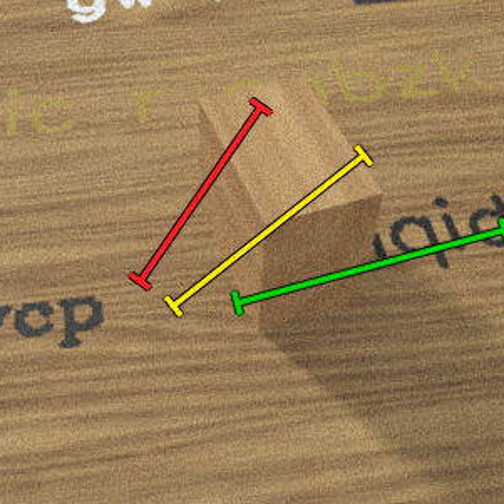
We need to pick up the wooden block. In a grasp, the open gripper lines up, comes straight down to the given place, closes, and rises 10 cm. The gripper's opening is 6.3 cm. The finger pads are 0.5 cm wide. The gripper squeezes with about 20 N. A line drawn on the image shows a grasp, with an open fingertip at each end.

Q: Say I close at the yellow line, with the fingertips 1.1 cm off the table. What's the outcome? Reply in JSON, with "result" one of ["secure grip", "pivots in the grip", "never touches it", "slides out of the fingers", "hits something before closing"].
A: {"result": "secure grip"}
